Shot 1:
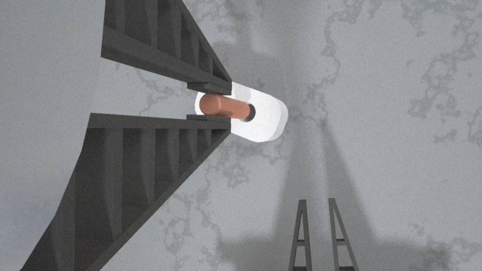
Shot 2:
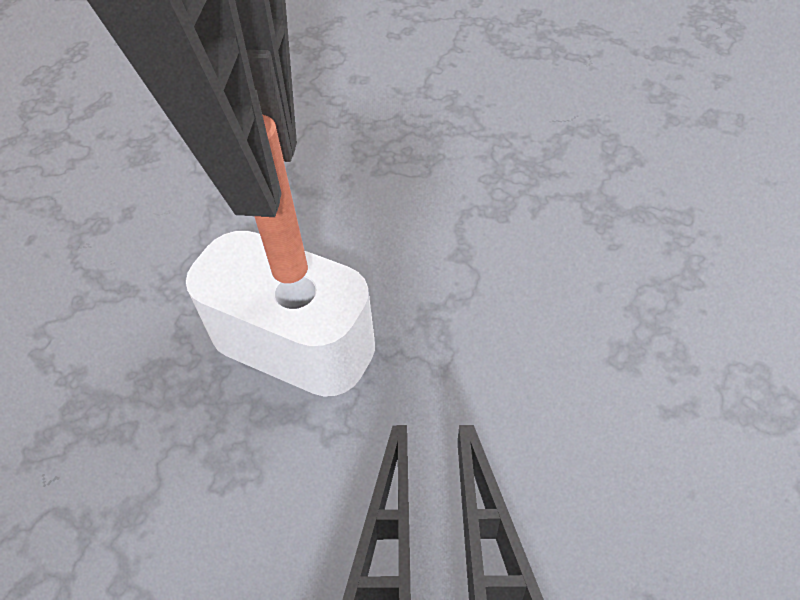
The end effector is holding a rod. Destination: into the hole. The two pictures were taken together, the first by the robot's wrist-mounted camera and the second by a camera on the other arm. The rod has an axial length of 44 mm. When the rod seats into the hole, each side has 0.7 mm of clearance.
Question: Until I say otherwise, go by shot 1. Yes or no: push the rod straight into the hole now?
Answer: Yes. It's lined up and straight, so slide it straight in.
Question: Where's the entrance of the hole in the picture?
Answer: (245, 112)
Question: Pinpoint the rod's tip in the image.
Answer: (241, 110)
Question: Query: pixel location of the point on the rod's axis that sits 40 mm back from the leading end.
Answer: (213, 104)
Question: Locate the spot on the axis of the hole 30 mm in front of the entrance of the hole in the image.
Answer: (227, 108)
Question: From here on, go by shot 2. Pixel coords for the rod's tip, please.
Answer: (290, 270)
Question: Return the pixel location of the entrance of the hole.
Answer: (295, 291)
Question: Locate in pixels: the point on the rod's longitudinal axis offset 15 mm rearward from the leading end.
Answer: (279, 229)
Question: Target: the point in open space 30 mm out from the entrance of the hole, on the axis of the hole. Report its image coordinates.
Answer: (272, 208)
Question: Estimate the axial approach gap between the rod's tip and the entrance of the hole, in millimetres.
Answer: 8 mm
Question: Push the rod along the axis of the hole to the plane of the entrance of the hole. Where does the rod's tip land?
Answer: (295, 289)
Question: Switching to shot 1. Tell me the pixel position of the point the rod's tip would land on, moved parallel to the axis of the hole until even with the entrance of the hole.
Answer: (245, 111)
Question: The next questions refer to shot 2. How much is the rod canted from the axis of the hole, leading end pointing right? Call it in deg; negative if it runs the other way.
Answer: 0
